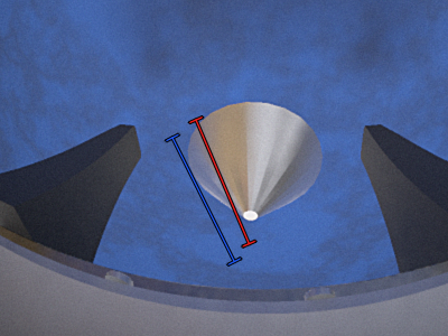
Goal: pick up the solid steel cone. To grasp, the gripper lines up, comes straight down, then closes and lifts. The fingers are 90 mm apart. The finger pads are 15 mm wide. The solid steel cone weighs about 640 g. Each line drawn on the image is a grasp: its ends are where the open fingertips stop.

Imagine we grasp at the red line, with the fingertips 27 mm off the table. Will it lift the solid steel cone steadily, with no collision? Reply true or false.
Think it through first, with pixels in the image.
Open fingertips: [195, 119] and [249, 243]
Way in: clear.
The fingers overlap it by 14 mm from their tips.
They meet a corner or a slope.
That's too steep for friction to hold.
Answer: false
